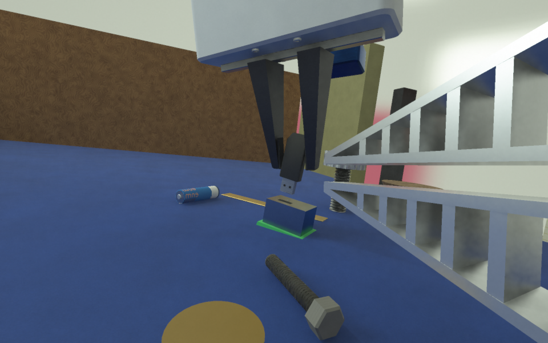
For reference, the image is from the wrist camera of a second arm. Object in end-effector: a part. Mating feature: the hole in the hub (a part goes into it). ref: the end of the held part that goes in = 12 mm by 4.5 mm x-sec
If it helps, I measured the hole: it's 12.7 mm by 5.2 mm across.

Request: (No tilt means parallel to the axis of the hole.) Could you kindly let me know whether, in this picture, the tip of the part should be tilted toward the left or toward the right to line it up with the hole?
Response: The tip should be tilted toward the right.
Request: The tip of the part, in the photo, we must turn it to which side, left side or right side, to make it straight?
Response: right
